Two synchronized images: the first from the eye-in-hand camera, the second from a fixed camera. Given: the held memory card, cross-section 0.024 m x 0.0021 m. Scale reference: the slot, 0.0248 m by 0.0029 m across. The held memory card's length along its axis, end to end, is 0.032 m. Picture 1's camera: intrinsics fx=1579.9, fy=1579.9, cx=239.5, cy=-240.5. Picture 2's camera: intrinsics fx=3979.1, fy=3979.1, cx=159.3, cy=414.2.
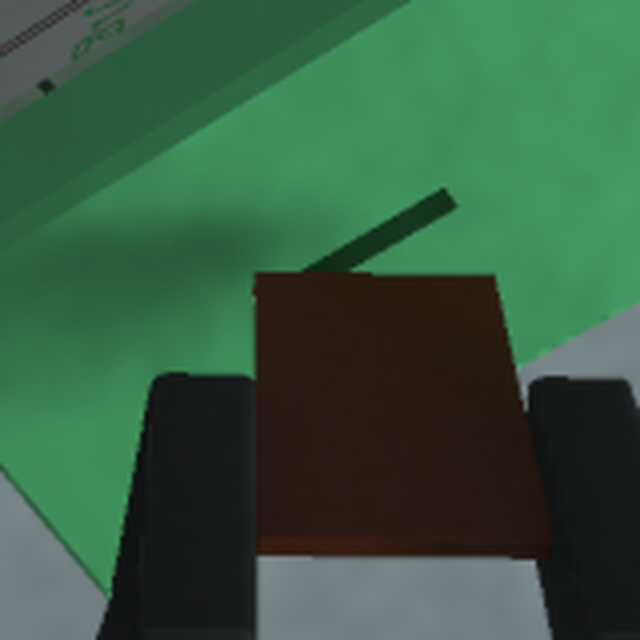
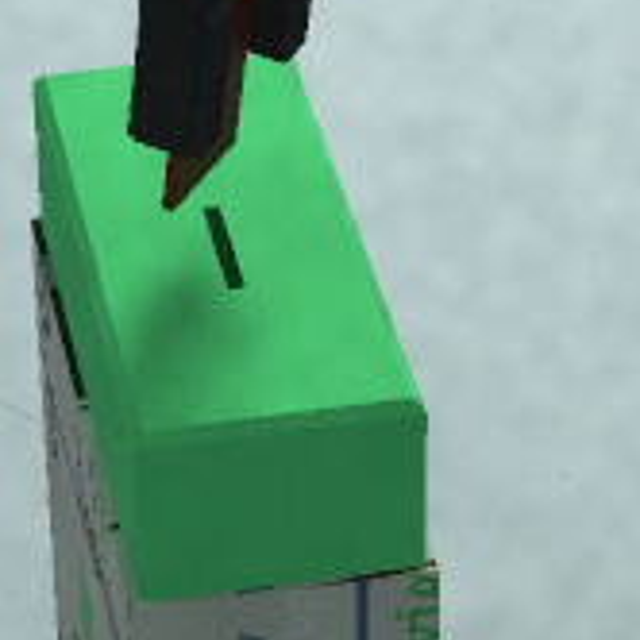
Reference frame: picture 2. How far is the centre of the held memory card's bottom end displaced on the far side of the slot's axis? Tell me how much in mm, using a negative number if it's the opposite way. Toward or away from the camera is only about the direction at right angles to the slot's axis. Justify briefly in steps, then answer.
Picture 2: leading end at (199, 175), slot at (223, 247)
Picture 1: leading end at (373, 280), slot at (354, 253)
Let g be the gap along the axis, d the offset away from picture 2's camera, and s the offset to the right in picture 2
s ≈ -3.6 mm
In picture 2 it looks 11.8 mm out along the axis: 0.83 g + 0.55 d = 11.8
In picture 1 it looks 1.7 mm across the axis (right is positive): 0.94 d + 0.35 s = 1.7
Solving: g = 12.1 mm, d = 3.1 mm
=> 3.1

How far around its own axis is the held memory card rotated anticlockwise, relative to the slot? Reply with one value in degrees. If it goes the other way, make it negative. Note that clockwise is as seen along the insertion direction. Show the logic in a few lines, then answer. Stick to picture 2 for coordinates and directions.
Across its leading end, its midline runs from (193, 173) to (204, 177)
Matched to the slot, that would run from (192, 175) to (205, 175)
So it's rolled about 35° clockwise
=> -35
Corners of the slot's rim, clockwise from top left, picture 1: (251, 299), (444, 186), (459, 207), (266, 319)
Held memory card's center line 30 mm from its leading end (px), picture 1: (402, 529)
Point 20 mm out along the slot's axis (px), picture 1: (363, 371)
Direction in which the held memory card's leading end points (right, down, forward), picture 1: [0.00, -0.38, 0.93]
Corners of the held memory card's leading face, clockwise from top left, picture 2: (224, 139), (235, 143), (173, 213), (161, 208)
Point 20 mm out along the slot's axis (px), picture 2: (220, 143)
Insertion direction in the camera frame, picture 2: [0.03, 0.81, 0.59]
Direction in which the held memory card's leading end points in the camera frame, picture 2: [-0.09, 0.79, 0.61]
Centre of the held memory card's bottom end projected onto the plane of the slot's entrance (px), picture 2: (201, 236)
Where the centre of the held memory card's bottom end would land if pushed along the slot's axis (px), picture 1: (367, 215)

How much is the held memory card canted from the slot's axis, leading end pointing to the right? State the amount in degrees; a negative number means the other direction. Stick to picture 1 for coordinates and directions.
-1
